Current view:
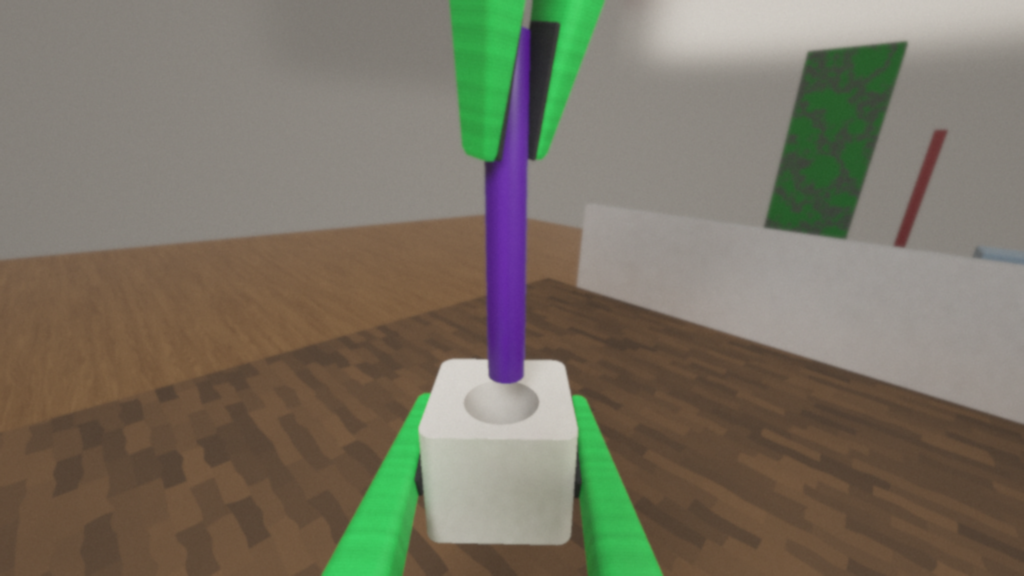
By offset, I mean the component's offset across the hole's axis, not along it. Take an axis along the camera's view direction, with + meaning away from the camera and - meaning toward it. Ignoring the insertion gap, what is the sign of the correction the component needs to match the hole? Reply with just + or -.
-
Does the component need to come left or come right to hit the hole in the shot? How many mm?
Left, 1 mm
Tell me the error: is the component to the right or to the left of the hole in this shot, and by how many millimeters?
To the right, 1 millimeter
